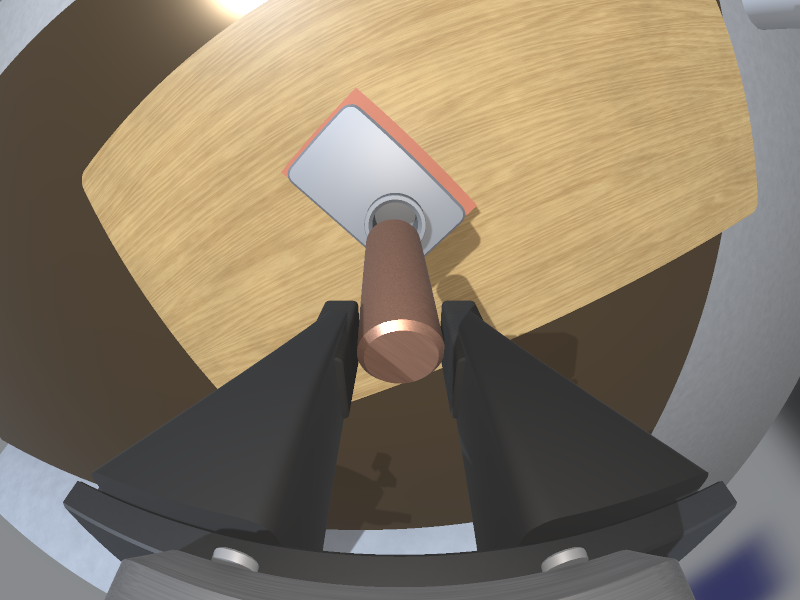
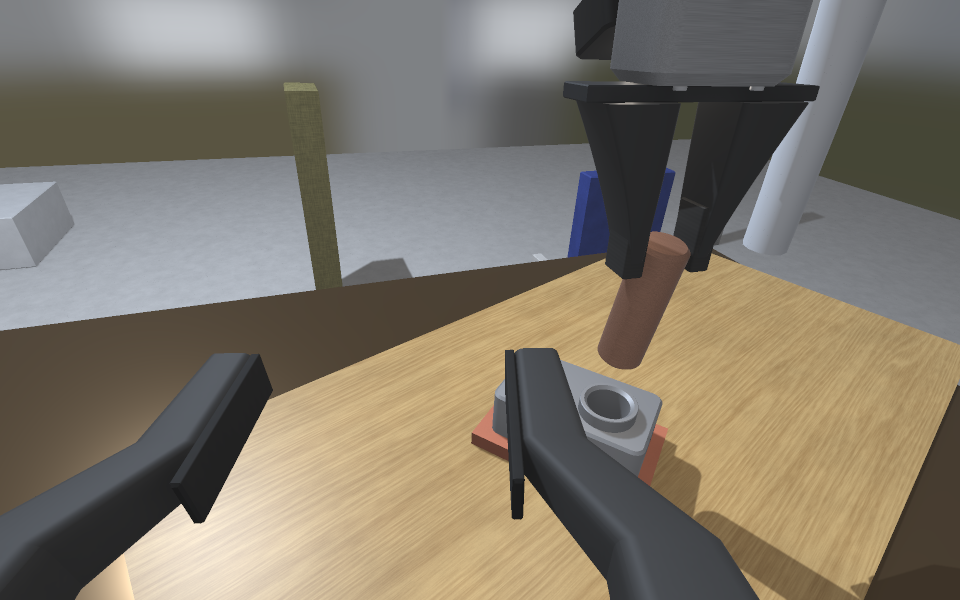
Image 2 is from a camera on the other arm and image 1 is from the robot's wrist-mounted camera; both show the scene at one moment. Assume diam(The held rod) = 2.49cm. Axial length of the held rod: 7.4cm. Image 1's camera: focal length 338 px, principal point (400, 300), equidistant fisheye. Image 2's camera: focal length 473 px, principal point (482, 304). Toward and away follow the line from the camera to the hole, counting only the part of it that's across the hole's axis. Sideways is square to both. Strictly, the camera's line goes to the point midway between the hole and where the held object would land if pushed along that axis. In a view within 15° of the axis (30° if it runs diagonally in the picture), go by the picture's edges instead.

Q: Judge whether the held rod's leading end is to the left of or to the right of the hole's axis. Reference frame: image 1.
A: Left
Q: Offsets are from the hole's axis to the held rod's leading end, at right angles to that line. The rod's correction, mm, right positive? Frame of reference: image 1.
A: 1 mm
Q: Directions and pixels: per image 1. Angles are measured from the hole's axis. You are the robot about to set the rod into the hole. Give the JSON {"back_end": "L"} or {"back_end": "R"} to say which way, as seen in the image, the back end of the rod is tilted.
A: {"back_end": "R"}
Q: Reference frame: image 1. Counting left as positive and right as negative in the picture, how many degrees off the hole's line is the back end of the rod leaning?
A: -2°
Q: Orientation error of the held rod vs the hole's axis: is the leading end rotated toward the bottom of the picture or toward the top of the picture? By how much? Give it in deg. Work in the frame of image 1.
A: Up, 8°
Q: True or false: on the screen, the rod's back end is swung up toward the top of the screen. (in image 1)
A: False
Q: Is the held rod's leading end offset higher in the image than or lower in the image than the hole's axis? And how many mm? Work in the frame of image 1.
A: Higher, 1 mm
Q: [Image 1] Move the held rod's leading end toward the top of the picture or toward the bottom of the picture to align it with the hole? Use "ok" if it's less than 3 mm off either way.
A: ok
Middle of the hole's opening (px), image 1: (395, 225)
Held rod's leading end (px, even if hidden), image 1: (393, 242)
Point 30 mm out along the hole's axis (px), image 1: (395, 241)
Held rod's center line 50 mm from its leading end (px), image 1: (397, 307)
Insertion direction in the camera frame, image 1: [-0.01, -0.45, 0.89]
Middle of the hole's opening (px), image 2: (609, 401)
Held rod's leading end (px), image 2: (618, 355)
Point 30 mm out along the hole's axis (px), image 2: (618, 361)
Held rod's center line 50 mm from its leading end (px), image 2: (647, 284)
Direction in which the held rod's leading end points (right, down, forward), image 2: [-0.11, 0.77, 0.62]
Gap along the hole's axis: 34 mm
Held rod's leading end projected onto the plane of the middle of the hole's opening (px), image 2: (607, 400)
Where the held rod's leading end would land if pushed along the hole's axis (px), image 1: (393, 224)
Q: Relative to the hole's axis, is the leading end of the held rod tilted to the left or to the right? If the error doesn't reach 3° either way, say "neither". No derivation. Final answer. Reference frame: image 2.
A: Left
